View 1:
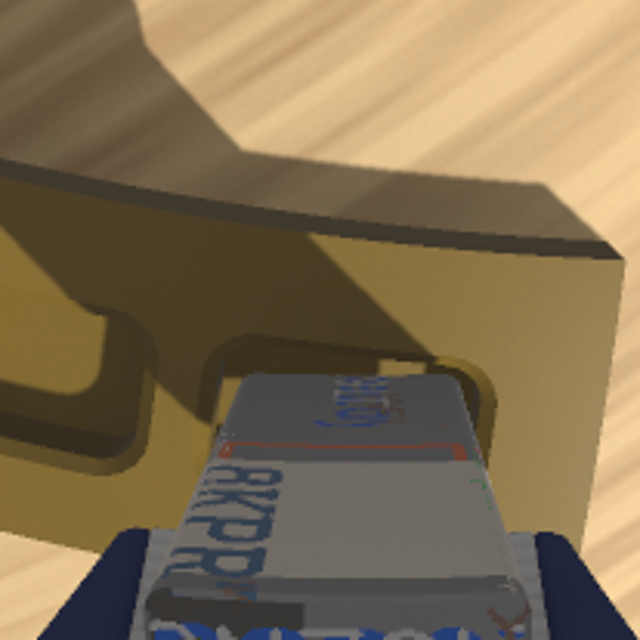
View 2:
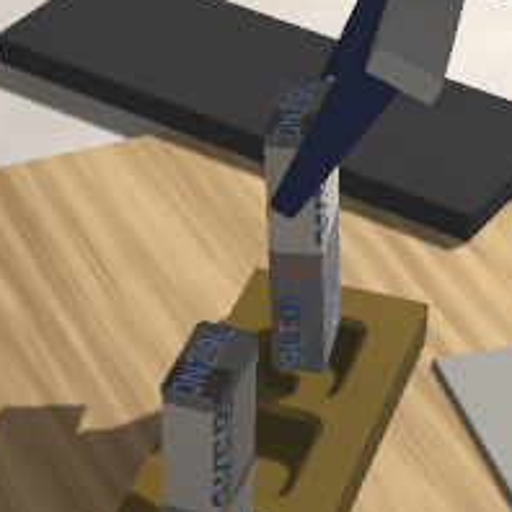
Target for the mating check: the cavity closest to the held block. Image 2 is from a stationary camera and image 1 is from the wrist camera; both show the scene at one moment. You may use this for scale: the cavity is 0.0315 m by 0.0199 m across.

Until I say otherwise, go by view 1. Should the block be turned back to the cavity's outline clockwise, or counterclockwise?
clockwise
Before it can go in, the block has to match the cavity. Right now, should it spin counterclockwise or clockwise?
clockwise
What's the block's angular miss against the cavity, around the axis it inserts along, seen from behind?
7 degrees counterclockwise
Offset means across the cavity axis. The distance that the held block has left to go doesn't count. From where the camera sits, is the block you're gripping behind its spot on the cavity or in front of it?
In front
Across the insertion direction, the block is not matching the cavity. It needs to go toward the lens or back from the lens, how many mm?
Back from the lens, 2 mm.
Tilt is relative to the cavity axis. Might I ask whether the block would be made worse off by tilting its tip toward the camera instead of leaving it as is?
No
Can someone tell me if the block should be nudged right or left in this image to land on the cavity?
It should be nudged left.
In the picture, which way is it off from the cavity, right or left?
right
